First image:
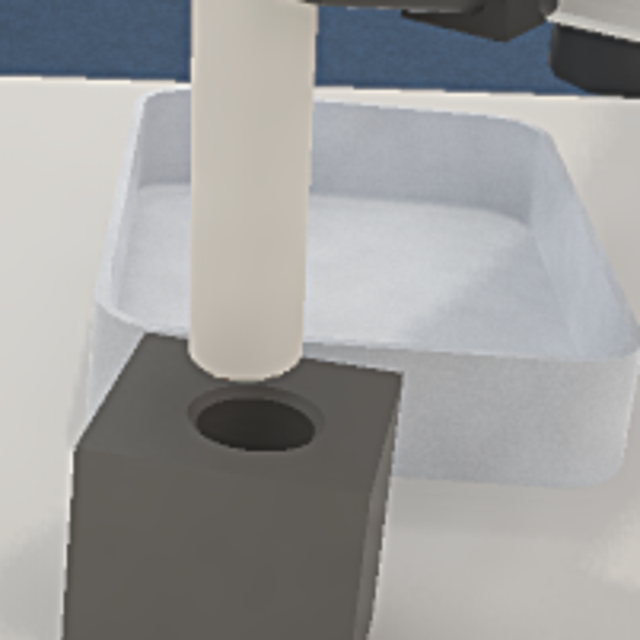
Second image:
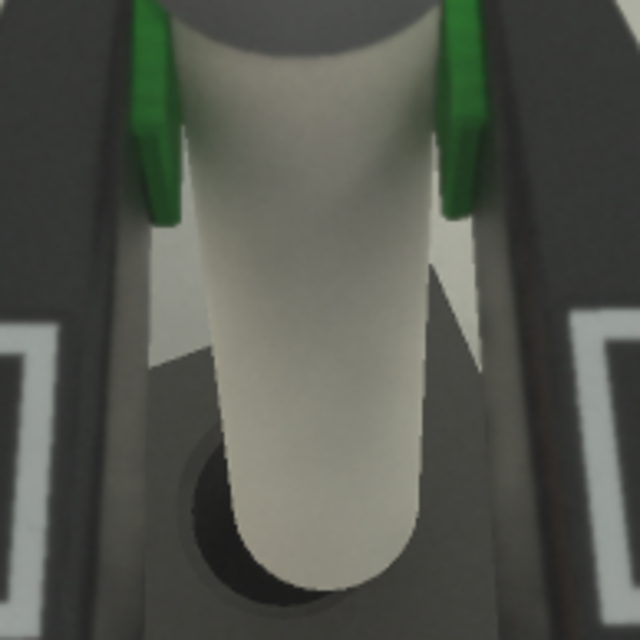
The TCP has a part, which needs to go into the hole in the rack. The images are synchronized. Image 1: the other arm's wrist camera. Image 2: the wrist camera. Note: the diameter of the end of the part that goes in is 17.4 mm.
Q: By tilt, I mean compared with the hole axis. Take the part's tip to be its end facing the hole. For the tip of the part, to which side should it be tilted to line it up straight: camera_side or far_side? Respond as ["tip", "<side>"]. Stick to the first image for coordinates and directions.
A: ["tip", "camera_side"]

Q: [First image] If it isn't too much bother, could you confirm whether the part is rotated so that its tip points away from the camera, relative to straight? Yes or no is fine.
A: Yes

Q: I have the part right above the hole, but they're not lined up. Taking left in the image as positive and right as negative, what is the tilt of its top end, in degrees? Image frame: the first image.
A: 3°

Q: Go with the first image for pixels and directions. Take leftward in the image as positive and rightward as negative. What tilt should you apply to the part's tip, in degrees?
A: 3°

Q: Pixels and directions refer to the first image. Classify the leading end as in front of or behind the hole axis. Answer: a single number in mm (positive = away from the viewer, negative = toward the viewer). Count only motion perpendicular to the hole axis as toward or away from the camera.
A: 3.8

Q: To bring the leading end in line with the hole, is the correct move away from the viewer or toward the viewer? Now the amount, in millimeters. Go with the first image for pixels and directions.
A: 3.8 mm toward
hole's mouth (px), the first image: (256, 417)
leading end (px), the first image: (245, 352)
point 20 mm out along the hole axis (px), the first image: (268, 297)
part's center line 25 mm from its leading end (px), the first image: (249, 209)
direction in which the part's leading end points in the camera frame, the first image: [-0.06, 0.90, 0.43]
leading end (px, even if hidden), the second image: (325, 501)
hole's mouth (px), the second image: (283, 504)
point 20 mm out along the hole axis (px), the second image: (278, 443)
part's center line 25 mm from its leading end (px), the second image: (320, 374)
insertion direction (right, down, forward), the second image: [0.01, 0.57, 0.82]
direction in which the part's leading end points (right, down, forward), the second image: [0.03, 0.69, 0.73]
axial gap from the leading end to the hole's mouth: 8.7 mm
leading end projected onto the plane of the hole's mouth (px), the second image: (326, 526)
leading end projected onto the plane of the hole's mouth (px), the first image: (240, 404)

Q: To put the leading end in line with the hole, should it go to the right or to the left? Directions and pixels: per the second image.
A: left

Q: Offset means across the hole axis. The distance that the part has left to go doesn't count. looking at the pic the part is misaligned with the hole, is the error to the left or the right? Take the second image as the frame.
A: to the right
